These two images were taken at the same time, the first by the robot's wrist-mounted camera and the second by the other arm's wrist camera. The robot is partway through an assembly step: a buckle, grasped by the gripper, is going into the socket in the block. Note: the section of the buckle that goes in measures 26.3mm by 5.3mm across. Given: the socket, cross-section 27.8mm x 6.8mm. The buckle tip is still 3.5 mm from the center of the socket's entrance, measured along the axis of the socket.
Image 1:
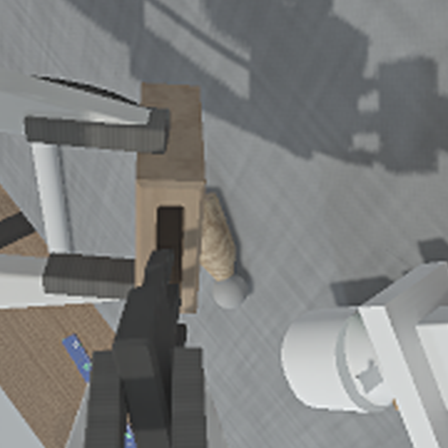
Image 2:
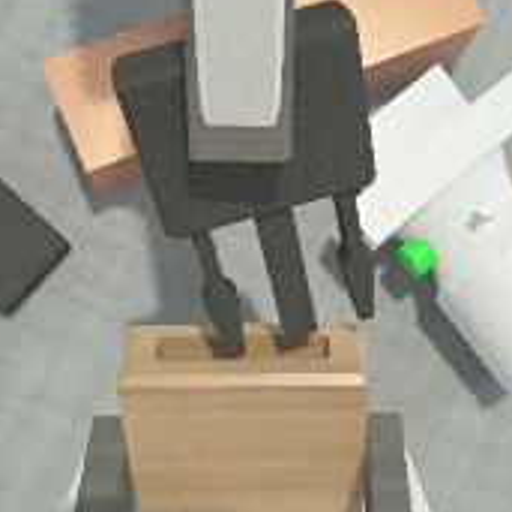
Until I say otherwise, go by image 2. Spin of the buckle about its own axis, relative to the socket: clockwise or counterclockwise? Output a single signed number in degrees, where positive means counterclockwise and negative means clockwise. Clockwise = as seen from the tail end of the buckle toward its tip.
11.9
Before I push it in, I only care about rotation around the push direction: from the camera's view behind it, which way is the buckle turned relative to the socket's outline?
Counterclockwise
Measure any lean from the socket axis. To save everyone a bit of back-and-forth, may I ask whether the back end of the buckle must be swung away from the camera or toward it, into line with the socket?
Away
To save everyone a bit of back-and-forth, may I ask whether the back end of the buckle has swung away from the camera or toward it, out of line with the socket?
Toward
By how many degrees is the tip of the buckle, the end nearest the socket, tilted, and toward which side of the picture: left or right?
9.9° to the right
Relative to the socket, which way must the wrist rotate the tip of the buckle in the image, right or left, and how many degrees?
Left, 9.9 degrees
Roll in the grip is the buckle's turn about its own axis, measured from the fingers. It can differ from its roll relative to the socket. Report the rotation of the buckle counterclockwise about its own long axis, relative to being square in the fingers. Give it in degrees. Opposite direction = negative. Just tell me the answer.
6.8
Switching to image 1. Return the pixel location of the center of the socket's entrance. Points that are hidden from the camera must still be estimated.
(169,254)
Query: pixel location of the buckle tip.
(169,292)
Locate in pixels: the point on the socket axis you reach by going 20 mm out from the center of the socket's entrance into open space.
(169,307)
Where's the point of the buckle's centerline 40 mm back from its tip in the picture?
(149,386)
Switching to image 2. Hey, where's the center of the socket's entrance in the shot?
(243,347)
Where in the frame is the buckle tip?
(299,327)
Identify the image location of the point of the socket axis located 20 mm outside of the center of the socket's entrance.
(236,235)
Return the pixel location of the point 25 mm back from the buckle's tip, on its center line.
(267,191)
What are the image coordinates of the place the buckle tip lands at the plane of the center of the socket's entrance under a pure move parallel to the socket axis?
(299,345)
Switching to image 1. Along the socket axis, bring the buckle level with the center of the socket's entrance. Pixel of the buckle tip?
(169,284)
